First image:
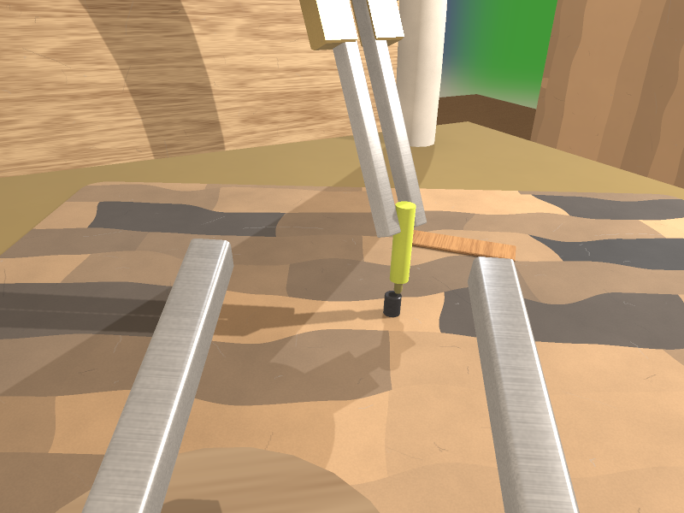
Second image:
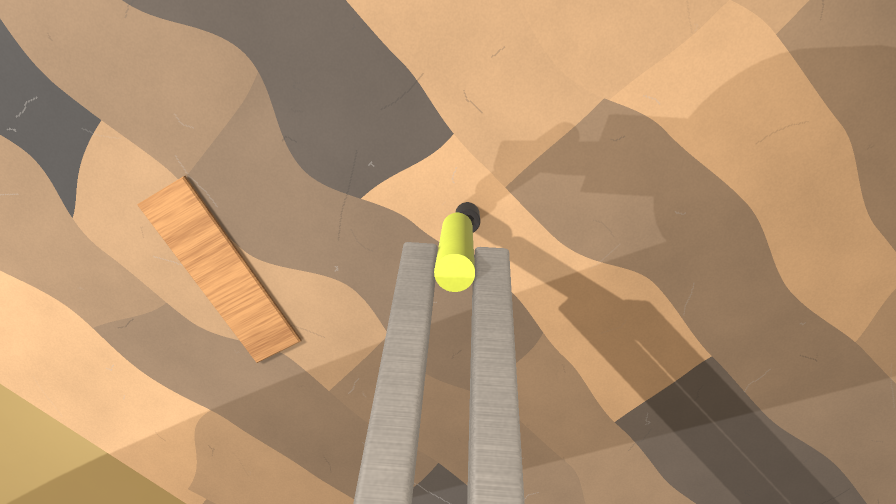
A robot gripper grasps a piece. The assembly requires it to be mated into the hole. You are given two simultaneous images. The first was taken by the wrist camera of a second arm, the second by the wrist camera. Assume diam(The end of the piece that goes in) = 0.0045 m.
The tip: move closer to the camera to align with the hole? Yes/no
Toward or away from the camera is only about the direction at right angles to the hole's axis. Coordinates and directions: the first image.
Yes

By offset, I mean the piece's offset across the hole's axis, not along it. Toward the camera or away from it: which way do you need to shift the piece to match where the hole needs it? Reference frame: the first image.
Toward

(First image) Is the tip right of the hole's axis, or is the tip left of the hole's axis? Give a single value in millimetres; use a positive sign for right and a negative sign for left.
2.4

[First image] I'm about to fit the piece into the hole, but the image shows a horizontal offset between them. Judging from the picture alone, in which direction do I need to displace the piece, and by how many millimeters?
Left, 2.4 mm.

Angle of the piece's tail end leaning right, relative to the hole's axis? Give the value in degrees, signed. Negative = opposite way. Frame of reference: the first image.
-0.1
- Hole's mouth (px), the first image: (393, 294)
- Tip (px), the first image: (397, 292)
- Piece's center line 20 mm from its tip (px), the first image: (400, 259)
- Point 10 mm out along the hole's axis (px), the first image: (394, 278)
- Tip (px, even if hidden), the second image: (457, 221)
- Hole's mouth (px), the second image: (467, 221)
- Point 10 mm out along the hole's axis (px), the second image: (467, 229)
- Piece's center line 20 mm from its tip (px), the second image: (456, 237)
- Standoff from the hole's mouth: 0.2 mm
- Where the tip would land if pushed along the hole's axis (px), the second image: (457, 220)
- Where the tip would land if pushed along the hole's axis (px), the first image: (397, 292)
